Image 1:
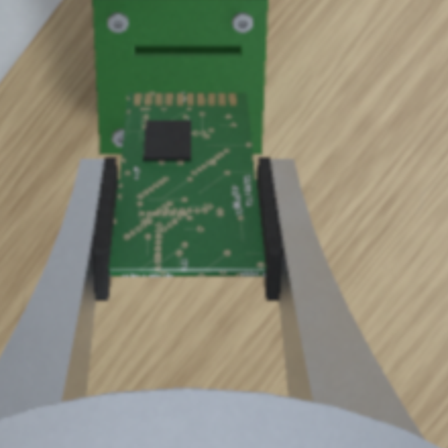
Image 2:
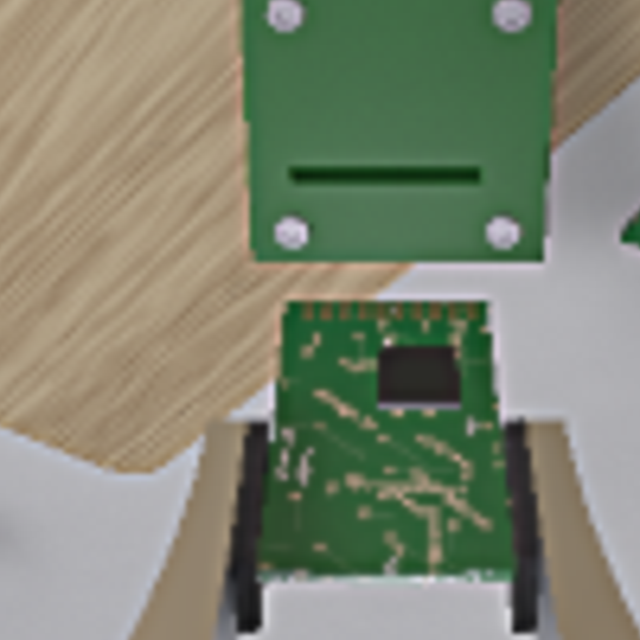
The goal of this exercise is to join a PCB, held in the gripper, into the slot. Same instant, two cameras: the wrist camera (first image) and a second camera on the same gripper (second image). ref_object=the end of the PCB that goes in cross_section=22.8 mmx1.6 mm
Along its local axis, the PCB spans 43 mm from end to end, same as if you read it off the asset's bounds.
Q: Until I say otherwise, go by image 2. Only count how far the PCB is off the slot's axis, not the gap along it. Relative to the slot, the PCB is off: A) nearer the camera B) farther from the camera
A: B
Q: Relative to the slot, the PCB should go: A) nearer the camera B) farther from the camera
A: A
